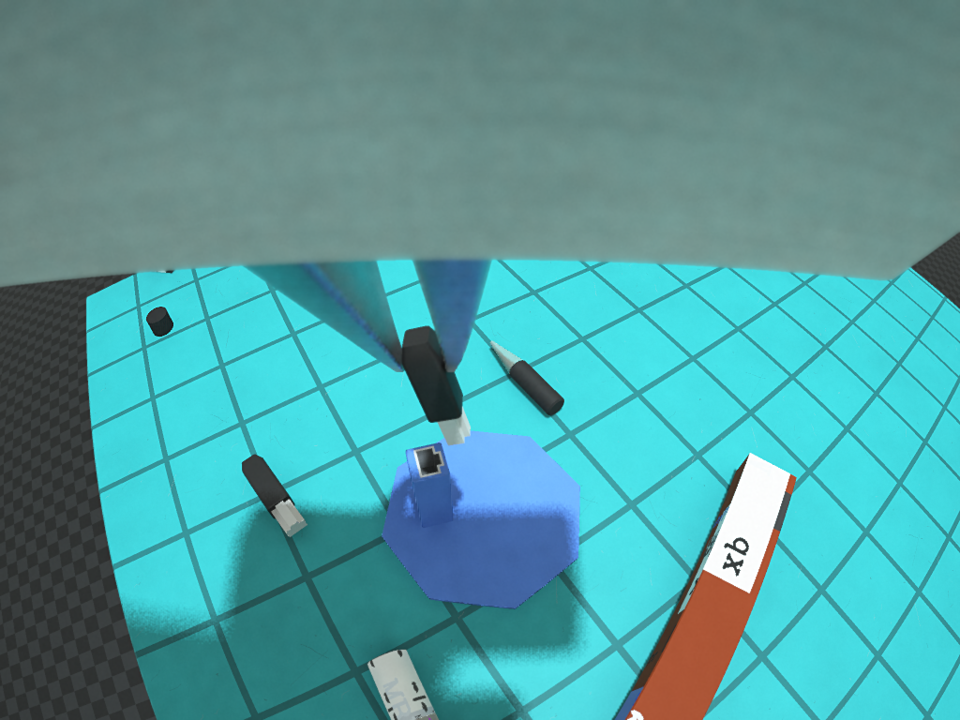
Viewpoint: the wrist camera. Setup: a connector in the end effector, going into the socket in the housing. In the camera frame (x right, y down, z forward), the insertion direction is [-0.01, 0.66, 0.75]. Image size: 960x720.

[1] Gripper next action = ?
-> Tilt the connector's rear end 14 degrees right and 10 degrees towards the camera, pivoting on its leading end. Roll it 16 degrees counterclockwise, as seen from its rear end. Shift the connector 13 mm left. Then push it straight in.
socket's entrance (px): (427, 461)
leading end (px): (457, 433)
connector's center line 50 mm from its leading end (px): (416, 336)
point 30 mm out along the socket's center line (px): (421, 421)
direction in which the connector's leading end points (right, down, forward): [0.24, 0.74, 0.63]
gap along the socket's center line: 20 mm
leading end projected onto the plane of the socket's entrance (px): (458, 459)
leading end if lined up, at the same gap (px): (423, 436)
